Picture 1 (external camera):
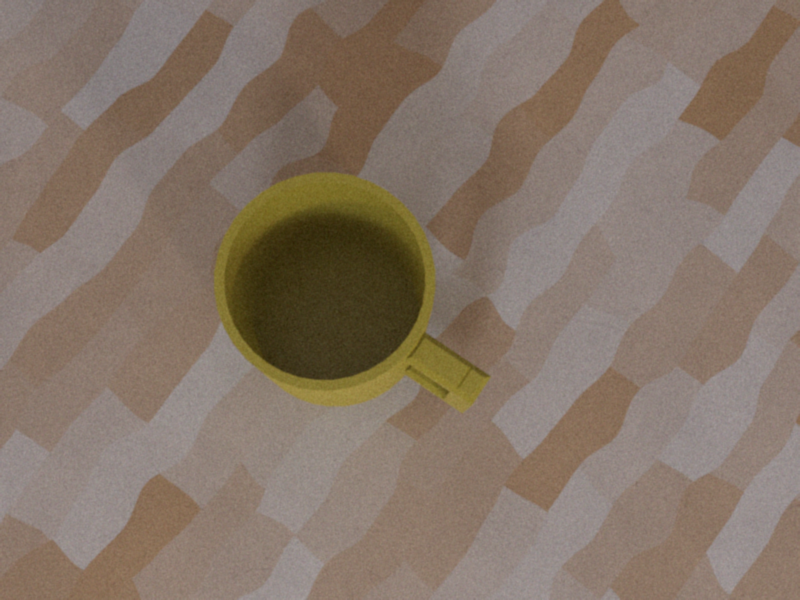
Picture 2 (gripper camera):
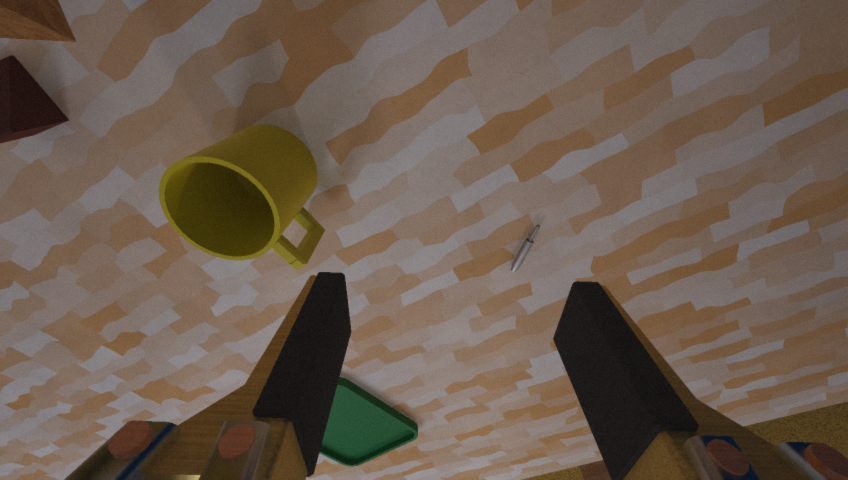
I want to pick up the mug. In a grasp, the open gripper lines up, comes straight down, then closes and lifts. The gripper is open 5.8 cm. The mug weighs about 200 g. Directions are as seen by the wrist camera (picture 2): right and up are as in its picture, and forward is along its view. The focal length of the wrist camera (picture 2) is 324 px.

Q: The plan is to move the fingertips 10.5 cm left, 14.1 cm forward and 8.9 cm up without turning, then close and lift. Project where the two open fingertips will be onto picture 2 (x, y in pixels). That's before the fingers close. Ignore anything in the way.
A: (246, 139) and (328, 142)

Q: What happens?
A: A finger hits the mug on the way in.

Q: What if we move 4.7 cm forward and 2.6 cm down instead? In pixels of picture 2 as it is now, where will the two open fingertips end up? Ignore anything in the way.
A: (375, 344) and (513, 348)

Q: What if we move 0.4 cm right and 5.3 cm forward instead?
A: (385, 280) and (518, 284)

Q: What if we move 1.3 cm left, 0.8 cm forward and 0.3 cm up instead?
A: (310, 288) and (505, 295)

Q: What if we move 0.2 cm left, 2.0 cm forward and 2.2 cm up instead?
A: (357, 225) and (531, 231)
